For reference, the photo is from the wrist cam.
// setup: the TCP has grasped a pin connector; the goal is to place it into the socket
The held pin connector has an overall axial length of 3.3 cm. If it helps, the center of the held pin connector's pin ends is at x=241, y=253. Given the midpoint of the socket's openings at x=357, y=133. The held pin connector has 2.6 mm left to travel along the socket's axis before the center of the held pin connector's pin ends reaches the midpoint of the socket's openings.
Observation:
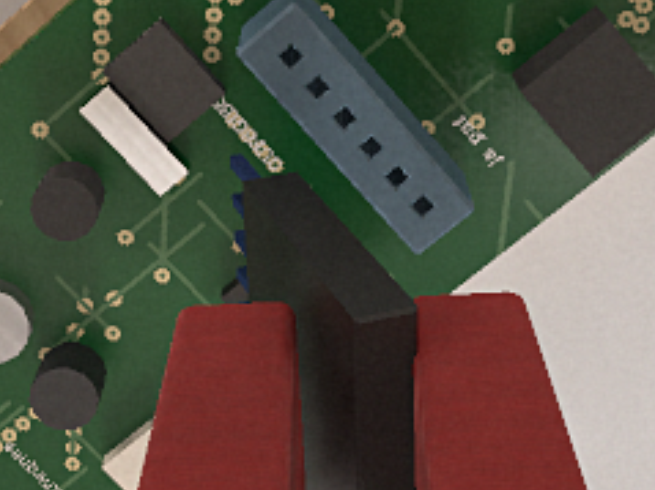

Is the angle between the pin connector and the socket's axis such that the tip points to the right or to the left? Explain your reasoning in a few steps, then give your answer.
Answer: Tip at x=241, y=253
30 mm back along its center line: x=370, y=431
If it were straight, that would be at x=220, y=410
The difference has a component of 150.3 px to the right
At about 14.62 px/mm, that's 150.3 / 14.62 = 10.3 mm
Its rear end leans asin(10.3 / 30) = 20° that way, so its tip points to the left
Answer: Left
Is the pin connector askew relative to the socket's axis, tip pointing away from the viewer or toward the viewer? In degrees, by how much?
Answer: Toward, 5°
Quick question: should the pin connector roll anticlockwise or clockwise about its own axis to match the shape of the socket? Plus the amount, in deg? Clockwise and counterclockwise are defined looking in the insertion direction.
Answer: Anticlockwise, 38°
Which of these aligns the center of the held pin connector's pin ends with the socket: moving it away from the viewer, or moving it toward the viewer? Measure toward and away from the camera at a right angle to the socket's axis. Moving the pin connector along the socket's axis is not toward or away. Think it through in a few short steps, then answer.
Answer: Tip at x=241, y=253, socket at x=357, y=133
Gap along the axis ≈ 2.6 mm
Pushed straight in, it lands at x=242, y=243
Its miss has a component of 113.7 px away from the viewer
Scale that way ≈ 10.95 px/mm
Offset = 113.7 / 10.95 = 10.4 mm
Answer: Toward
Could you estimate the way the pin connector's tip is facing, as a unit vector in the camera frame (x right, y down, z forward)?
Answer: [-0.33, -0.40, 0.86]
